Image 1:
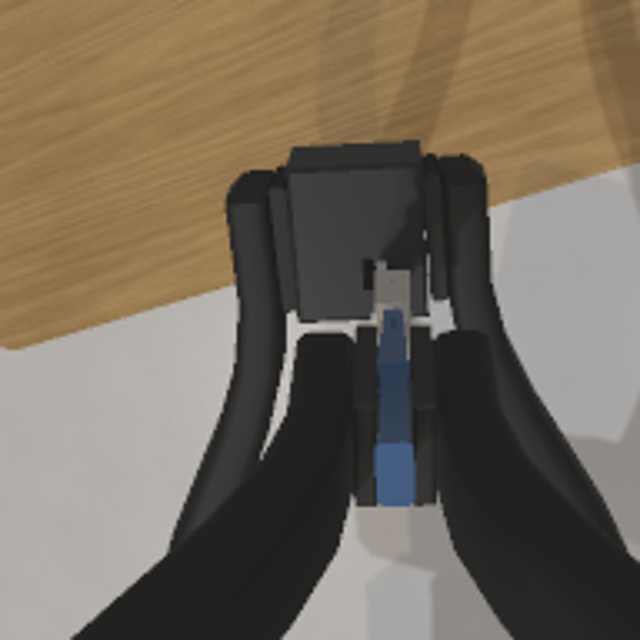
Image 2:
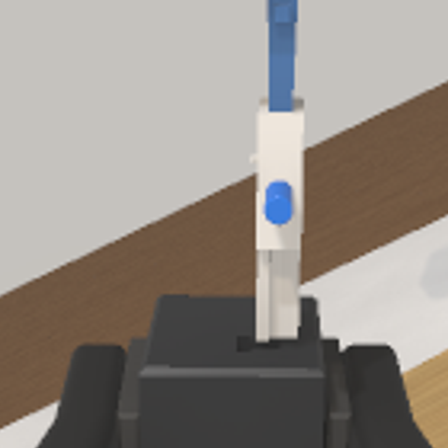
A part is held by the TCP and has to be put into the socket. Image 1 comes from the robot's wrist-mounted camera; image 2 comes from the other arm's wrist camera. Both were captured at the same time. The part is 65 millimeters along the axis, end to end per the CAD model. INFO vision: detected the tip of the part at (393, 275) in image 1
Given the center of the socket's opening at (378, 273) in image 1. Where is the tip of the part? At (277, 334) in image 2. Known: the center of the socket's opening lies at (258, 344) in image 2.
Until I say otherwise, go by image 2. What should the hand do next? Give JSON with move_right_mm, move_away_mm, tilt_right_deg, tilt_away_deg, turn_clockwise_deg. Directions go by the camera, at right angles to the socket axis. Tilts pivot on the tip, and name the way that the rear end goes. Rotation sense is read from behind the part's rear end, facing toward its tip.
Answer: {"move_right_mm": -2.0, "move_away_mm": 0.1, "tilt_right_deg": 0, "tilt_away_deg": 0, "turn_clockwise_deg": -1}
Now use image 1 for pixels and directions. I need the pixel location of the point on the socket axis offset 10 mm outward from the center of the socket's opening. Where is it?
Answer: (378, 295)
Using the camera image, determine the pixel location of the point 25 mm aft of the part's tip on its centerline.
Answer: (393, 334)
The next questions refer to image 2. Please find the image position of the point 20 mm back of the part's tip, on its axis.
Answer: (280, 144)
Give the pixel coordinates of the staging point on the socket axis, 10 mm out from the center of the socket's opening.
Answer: (259, 253)
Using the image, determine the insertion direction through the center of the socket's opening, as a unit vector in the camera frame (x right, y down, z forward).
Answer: [0.00, 0.91, 0.41]
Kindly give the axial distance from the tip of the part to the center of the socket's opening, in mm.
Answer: 1.2 mm
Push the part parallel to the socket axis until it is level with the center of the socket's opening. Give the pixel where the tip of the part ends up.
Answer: (277, 344)
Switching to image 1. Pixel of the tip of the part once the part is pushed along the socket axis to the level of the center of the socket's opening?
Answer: (393, 273)
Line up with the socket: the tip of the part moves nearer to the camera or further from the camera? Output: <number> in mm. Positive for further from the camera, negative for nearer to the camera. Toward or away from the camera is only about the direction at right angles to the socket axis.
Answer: 0.1
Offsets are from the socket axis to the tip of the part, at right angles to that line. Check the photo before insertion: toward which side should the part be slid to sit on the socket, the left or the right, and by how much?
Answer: The left, 2.0 mm
